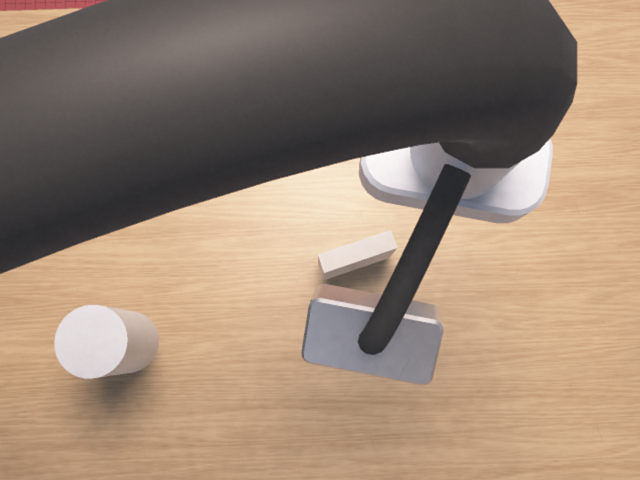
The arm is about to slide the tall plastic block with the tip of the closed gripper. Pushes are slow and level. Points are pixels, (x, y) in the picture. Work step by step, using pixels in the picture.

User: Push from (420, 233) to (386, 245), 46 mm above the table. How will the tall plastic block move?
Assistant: Center of mass: (355, 256)
Looking along the push, its line passes 1 mm left of the center of mass.
That leaves almost no lever to turn it.
Answer: It slides along with almost no turn.
